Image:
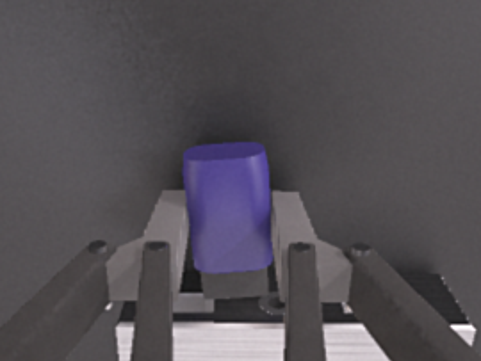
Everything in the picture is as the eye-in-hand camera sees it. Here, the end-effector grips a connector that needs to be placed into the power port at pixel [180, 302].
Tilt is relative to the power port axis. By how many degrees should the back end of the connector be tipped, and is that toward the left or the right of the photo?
5.1°, toward the right.
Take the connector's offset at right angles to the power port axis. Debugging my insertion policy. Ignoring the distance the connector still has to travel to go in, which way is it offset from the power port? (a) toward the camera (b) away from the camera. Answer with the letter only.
b
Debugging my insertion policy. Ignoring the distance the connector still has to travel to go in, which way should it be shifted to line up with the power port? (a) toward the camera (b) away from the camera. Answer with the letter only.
a
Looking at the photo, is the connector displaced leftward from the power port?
No
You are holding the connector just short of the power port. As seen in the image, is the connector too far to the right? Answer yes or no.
Yes
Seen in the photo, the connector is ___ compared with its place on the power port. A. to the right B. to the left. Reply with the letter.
A
